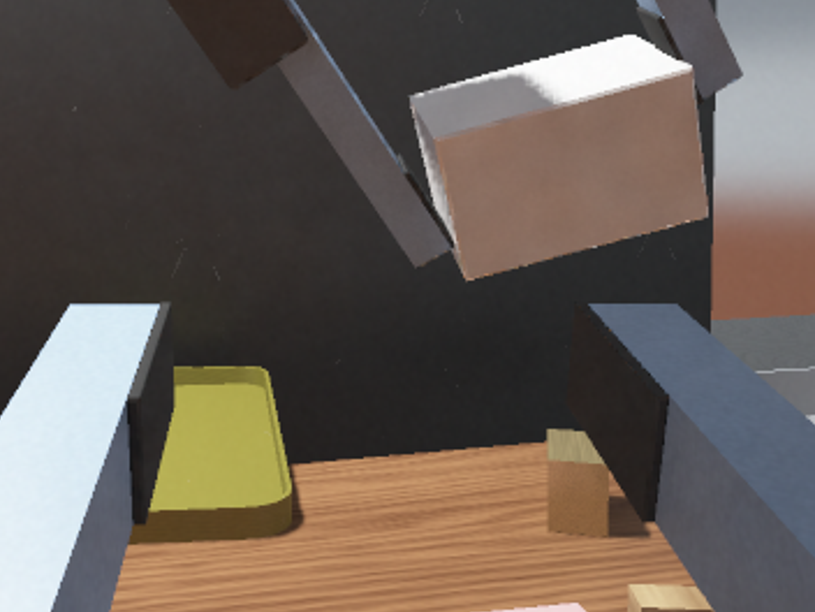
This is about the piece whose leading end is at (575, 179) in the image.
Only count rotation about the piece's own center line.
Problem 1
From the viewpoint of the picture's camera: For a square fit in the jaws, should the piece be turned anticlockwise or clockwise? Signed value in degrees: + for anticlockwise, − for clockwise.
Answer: +18
